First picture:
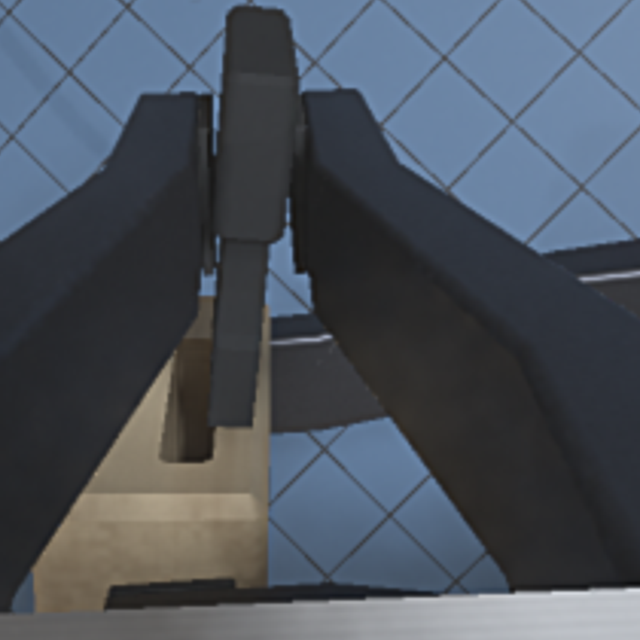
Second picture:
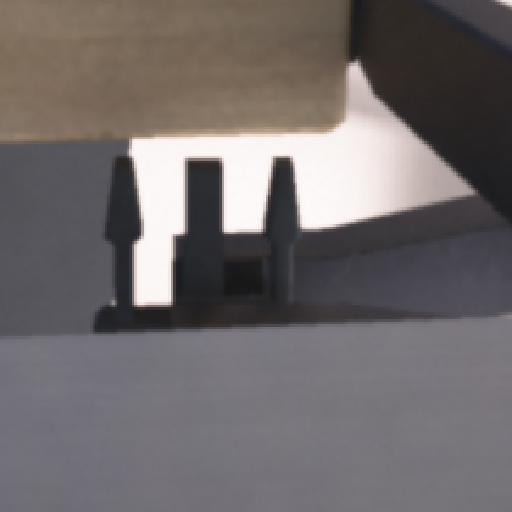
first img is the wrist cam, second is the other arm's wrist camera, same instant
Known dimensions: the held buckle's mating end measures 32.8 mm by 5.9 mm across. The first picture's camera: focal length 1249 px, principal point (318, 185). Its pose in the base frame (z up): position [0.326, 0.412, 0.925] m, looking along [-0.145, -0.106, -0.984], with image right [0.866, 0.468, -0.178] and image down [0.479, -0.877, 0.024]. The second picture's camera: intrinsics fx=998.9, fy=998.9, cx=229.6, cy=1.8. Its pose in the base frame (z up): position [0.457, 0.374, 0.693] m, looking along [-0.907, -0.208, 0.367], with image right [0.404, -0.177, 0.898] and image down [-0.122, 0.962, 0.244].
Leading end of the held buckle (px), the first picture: (230, 371)
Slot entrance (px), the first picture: (193, 394)
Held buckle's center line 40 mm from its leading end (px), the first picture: (255, 97)
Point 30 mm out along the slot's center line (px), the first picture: (189, 201)
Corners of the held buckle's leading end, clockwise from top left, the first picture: (212, 321), (251, 324), (252, 429), (207, 426)
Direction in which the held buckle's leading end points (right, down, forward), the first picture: [-0.10, 0.93, 0.35]
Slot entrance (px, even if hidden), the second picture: (181, 116)
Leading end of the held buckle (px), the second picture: (203, 162)
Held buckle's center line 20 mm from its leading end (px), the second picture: (203, 274)
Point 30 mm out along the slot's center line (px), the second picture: (182, 274)
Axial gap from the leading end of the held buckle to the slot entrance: 5.9 mm
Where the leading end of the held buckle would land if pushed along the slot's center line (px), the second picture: (203, 129)
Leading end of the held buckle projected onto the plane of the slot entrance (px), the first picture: (231, 407)
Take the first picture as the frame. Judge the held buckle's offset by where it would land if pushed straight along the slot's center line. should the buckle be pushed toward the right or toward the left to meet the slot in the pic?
toward the left
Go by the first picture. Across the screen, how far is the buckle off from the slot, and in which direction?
5.4 mm to the right
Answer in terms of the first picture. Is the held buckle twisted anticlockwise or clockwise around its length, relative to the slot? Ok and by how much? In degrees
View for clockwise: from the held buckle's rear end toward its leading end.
Anticlockwise, 1°
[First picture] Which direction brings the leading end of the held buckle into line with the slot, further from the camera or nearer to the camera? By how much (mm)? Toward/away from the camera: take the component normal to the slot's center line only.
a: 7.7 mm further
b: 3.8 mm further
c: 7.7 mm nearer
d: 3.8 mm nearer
b
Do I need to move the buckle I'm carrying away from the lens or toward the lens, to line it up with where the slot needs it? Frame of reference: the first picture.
I need to move it away from the lens.
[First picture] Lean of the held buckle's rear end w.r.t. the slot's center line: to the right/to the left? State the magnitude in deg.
Right, 5°
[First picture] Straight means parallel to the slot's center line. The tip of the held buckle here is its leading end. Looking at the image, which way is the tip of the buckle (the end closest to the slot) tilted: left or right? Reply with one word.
left
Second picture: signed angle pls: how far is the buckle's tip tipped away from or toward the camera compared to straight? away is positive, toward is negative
+5°
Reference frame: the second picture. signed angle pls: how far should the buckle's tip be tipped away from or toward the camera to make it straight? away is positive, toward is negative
-5°
